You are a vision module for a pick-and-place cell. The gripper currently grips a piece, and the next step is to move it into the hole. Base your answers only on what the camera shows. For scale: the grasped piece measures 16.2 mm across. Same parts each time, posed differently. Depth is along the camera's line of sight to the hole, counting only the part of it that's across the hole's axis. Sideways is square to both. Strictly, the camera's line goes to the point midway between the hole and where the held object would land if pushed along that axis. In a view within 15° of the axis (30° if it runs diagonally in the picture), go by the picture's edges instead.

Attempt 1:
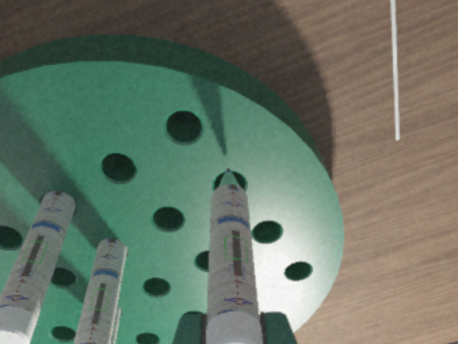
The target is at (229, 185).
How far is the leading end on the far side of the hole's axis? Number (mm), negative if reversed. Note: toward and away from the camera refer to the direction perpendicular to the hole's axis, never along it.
-13
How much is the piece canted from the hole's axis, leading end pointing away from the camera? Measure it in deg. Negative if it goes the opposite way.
7
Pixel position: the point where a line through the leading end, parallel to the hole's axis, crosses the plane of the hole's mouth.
(228, 164)
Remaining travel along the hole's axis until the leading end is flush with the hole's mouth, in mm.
4 mm

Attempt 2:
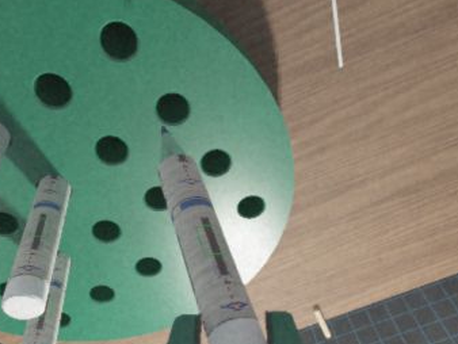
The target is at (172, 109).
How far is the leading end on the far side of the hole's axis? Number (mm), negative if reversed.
-5
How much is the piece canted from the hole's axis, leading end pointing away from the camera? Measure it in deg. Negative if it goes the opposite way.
-8
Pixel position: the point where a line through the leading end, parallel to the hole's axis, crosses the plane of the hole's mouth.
(161, 99)
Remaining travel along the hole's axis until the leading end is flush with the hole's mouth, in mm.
29 mm

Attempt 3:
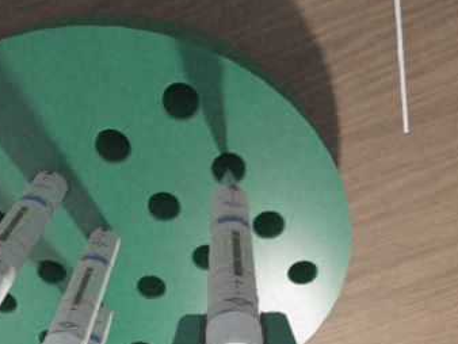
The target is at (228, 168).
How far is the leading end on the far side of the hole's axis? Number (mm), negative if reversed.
0
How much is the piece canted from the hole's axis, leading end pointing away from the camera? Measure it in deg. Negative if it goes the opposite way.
0
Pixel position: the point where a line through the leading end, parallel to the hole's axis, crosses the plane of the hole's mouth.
(228, 168)
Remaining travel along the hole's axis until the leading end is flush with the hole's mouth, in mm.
1 mm

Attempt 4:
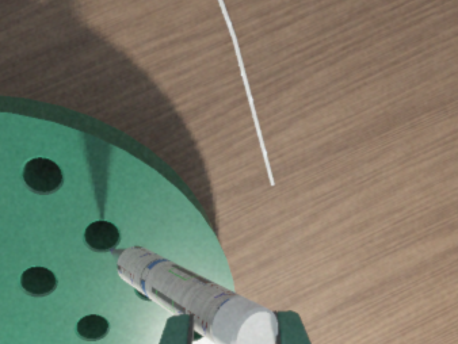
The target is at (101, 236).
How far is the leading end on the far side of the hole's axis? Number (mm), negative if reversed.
3
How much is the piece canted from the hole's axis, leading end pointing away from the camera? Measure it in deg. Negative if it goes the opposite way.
17
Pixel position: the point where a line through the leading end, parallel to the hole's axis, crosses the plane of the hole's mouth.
(111, 240)
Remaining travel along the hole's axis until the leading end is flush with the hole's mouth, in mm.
9 mm

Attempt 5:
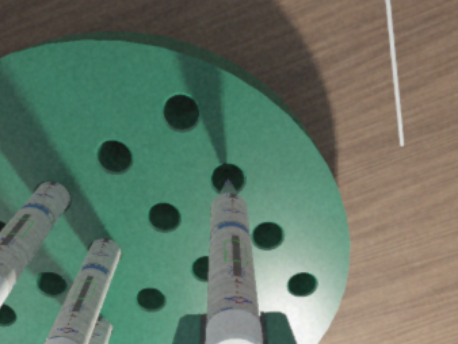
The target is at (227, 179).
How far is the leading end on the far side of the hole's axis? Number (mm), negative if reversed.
0
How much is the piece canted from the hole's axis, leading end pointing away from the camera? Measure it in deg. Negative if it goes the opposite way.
0
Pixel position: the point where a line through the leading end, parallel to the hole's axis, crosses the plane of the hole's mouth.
(227, 179)
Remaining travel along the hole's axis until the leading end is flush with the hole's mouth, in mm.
2 mm

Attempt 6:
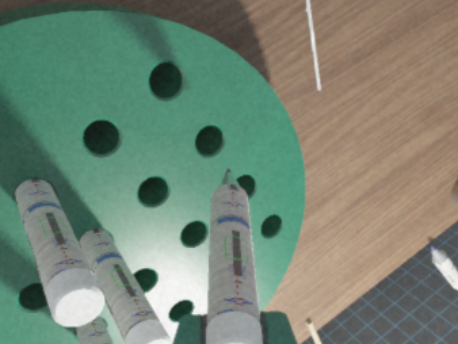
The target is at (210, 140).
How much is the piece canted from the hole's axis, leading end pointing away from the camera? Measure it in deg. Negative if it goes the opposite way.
21
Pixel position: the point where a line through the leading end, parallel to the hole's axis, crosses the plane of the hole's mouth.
(206, 152)
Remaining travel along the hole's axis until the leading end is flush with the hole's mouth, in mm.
25 mm

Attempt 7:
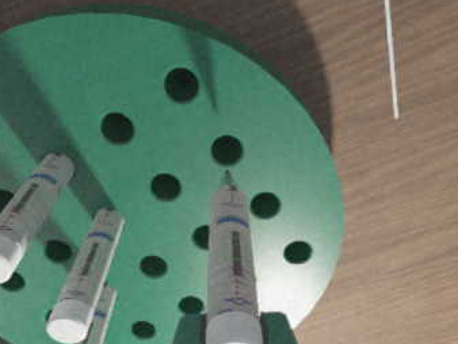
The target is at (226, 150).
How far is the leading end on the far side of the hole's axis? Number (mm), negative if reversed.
3
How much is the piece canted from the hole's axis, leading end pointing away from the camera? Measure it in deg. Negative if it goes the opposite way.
0
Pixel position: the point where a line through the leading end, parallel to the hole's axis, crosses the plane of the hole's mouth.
(227, 156)
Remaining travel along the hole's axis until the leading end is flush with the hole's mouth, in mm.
17 mm

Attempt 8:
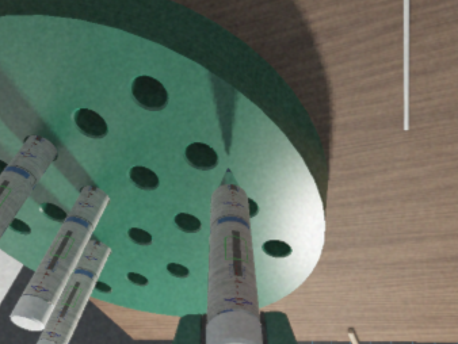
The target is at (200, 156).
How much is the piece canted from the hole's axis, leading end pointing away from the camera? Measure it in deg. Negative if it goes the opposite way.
20
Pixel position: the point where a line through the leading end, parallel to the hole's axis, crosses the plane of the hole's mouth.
(230, 163)
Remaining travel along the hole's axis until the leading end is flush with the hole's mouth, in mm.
4 mm
